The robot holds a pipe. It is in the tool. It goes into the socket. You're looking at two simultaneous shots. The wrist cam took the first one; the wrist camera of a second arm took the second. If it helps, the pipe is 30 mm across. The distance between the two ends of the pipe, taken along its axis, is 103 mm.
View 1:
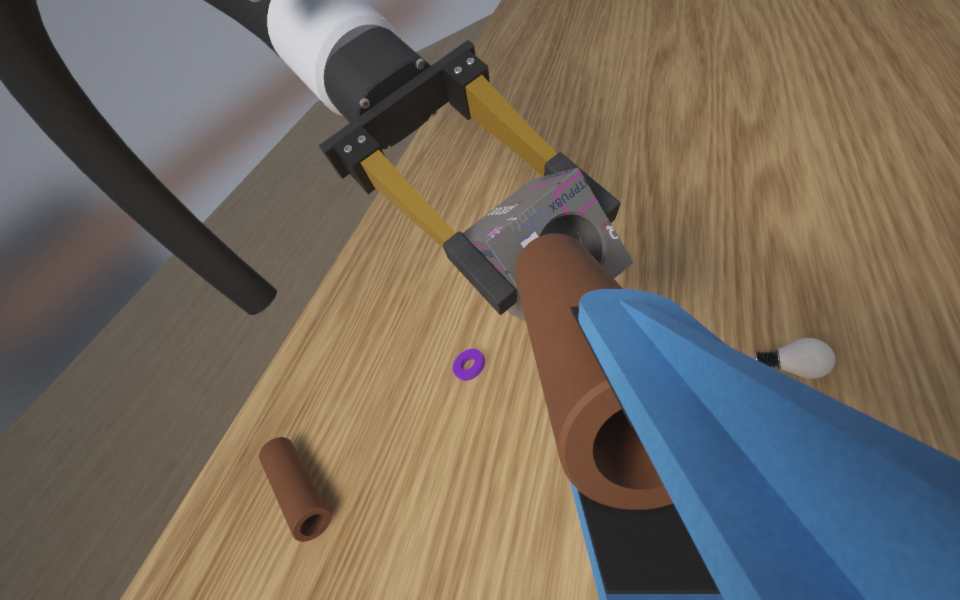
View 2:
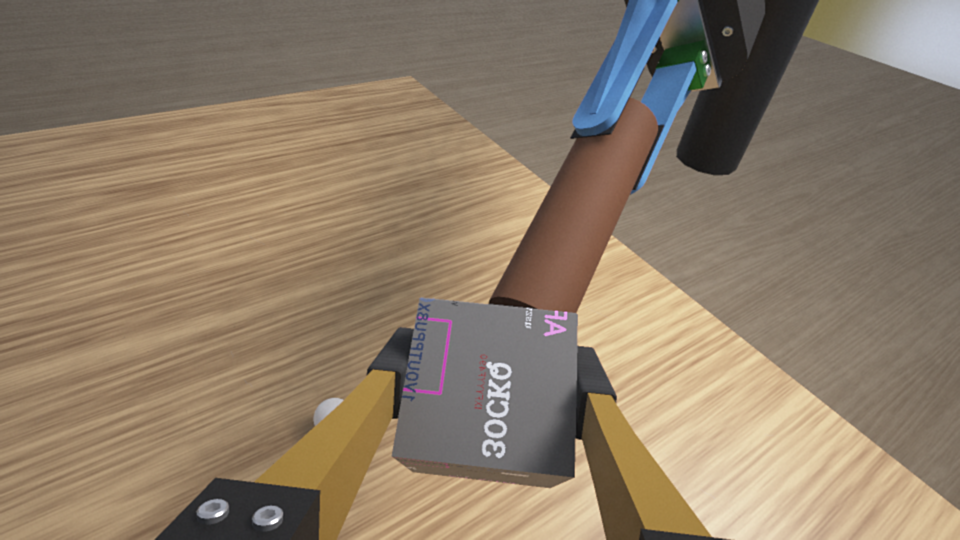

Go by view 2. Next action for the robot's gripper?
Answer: Swing the pipe's rear end 21° to the left, pivoting on its tip. Move the pipe 13.2 mm to the left and 0.8 mm further from the camera. Then push it straight in.
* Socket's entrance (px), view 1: (571, 252)
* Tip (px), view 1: (552, 271)
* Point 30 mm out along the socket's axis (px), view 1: (615, 256)
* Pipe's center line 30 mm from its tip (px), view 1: (567, 297)
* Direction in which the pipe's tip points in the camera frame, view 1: [0.00, -0.35, 0.94]
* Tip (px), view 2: (525, 320)
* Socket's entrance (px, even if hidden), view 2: (487, 332)
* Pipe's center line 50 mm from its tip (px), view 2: (578, 214)
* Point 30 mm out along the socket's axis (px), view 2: (495, 258)
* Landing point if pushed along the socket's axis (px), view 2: (524, 335)
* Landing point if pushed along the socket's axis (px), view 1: (546, 269)

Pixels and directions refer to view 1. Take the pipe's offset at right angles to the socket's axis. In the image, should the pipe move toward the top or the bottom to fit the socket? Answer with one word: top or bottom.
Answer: top

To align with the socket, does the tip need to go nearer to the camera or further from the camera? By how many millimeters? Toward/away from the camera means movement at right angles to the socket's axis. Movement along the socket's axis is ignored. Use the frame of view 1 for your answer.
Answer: Further, 10.1 mm

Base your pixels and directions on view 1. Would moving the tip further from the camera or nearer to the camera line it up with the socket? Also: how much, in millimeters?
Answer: Further, 10.1 mm

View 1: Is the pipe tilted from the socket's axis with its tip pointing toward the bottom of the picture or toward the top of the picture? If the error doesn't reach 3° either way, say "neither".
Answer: Up

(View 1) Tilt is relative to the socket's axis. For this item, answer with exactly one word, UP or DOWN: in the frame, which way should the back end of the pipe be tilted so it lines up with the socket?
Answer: UP
